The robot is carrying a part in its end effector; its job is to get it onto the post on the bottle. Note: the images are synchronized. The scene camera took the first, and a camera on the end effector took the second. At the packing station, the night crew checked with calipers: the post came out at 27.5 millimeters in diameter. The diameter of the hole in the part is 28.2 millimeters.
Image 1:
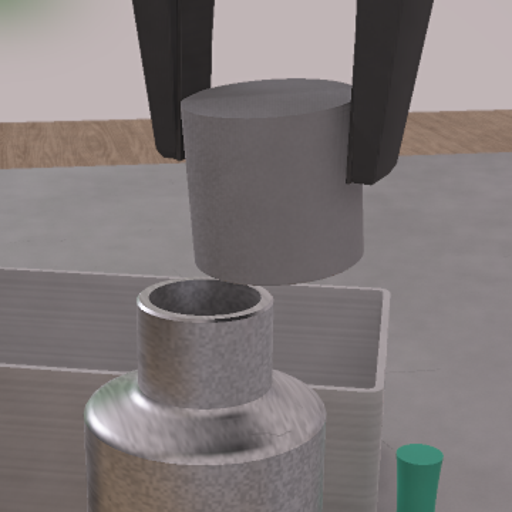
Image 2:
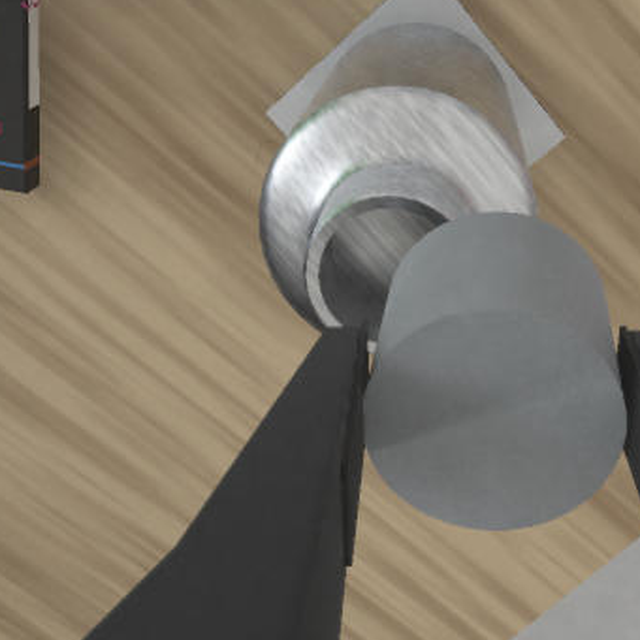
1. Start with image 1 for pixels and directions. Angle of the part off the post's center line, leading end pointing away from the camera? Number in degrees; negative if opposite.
3
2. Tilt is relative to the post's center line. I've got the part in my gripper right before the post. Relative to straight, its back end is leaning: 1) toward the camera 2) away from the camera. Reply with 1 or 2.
1
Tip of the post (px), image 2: x=390, y=278
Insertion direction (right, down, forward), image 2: [0.02, -0.45, 0.89]
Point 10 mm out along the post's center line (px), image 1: x=205, y=248
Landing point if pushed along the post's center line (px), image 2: x=493, y=286
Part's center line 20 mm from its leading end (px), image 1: x=272, y=151
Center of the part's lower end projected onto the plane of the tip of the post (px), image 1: x=277, y=310
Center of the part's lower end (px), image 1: x=279, y=255
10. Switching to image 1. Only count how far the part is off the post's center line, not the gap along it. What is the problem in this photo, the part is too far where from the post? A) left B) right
B
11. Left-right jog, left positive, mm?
14 mm
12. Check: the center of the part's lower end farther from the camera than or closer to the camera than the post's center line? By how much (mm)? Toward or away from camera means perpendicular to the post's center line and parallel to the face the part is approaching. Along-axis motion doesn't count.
8 mm closer
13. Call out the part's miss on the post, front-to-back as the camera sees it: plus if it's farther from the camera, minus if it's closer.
-8 mm
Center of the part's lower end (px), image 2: x=496, y=313
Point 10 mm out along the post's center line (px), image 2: x=386, y=302
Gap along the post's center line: 11 mm
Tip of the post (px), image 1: x=205, y=296
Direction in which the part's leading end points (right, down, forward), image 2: [0.07, -0.53, 0.85]
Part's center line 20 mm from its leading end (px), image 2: x=493, y=384
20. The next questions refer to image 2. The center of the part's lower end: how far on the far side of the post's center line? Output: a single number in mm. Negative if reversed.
1
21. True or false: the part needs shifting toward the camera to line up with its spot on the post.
True
